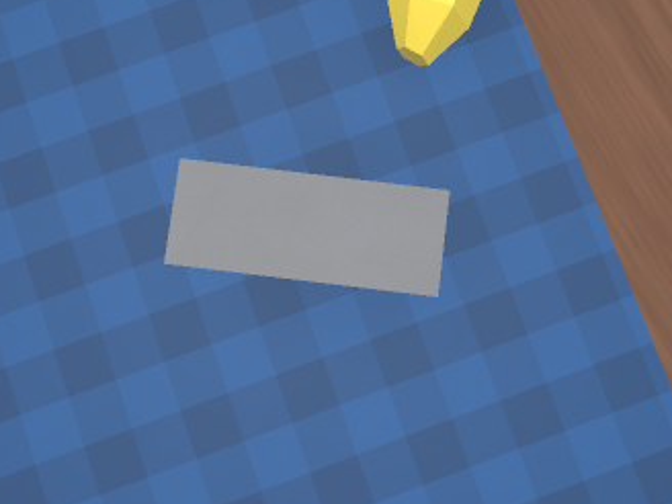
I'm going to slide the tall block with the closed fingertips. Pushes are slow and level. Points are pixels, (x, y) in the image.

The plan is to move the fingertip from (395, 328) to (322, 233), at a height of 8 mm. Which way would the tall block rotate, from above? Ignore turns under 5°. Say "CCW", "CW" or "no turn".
CCW
